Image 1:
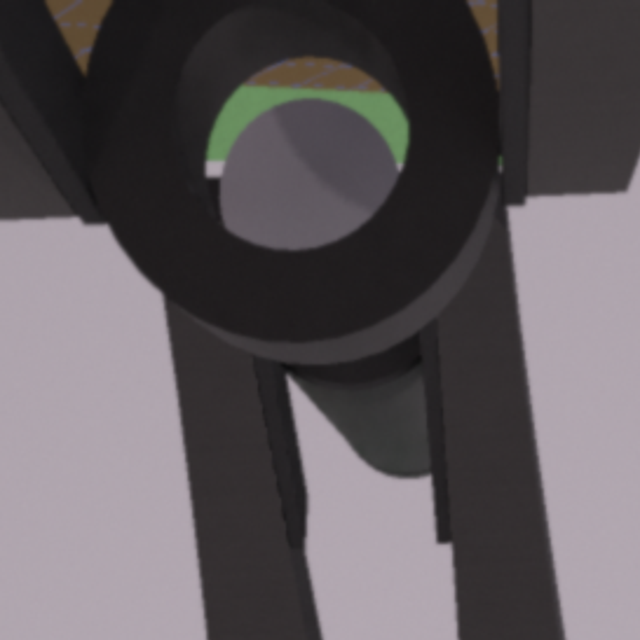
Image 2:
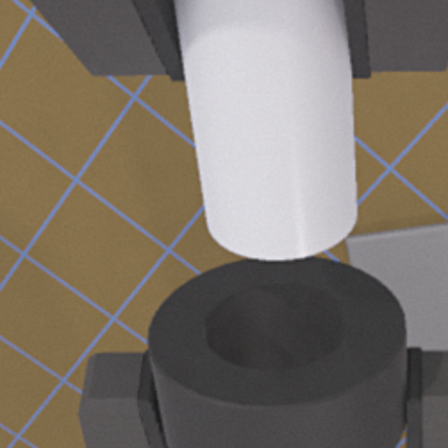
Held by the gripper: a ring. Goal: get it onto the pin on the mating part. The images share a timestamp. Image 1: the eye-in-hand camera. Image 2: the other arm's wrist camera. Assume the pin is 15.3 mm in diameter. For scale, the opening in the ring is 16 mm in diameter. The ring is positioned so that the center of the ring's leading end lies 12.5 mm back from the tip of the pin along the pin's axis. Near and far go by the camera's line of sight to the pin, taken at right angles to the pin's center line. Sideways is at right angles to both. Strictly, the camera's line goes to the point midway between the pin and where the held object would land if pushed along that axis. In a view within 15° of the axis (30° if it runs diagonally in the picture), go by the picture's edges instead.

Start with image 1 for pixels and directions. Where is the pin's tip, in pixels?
[310, 194]
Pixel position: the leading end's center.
[311, 171]
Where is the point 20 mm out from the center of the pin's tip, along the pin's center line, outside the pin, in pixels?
[276, 118]
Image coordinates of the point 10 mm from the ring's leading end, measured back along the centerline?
[295, 136]
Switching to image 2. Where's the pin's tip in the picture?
[282, 215]
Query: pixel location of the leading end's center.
[276, 324]
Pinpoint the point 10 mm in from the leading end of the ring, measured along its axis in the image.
[283, 396]
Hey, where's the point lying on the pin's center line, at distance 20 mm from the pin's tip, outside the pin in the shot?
[296, 368]
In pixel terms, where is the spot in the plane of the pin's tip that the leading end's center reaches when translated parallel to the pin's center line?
[266, 224]
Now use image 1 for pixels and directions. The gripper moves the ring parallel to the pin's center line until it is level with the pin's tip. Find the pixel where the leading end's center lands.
[329, 213]
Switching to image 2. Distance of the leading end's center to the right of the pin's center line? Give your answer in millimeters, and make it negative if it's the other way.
-2
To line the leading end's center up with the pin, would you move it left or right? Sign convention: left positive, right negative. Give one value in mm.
-2
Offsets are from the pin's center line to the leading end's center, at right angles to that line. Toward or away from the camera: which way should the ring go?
Away from the camera
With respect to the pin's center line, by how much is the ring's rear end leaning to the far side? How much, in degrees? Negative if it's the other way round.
-2
